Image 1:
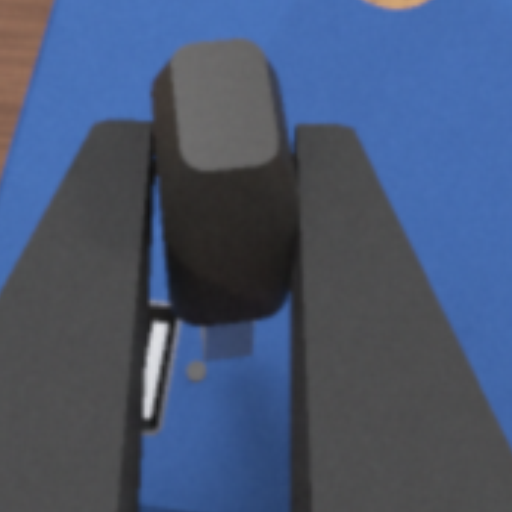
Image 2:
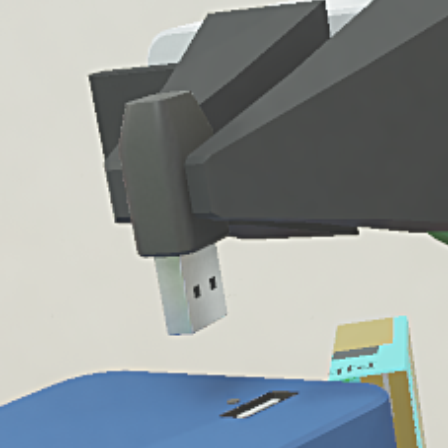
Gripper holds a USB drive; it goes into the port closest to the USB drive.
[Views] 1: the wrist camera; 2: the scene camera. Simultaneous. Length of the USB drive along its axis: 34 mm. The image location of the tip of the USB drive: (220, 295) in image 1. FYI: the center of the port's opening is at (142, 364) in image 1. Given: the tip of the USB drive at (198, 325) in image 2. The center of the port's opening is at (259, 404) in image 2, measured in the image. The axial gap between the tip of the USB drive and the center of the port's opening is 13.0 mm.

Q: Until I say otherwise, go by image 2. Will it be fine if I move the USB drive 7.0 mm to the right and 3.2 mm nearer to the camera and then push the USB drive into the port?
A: Not yet. Twist the USB drive 15° clockwise, as seen from its top. Then make that move, and slide it straight in.
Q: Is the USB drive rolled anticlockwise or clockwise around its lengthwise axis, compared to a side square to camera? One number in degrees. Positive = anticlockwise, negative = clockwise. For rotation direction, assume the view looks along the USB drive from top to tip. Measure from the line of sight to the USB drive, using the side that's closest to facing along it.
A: -30
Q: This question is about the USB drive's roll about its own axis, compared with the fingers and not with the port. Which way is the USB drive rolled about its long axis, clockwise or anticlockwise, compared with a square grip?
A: Anticlockwise
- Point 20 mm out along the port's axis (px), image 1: (133, 278)
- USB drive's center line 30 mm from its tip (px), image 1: (223, 129)
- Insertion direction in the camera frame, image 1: [-0.04, 0.62, 0.78]
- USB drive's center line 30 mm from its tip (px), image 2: (163, 123)
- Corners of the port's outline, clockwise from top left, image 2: (219, 416), (273, 391), (298, 392), (245, 417)
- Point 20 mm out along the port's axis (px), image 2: (236, 275)
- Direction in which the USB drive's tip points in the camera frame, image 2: [0.14, 0.91, 0.39]
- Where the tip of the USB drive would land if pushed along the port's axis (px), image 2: (213, 407)
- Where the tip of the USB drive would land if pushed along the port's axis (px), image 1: (219, 349)
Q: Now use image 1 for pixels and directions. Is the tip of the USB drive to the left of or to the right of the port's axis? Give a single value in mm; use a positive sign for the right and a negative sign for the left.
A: 7.6
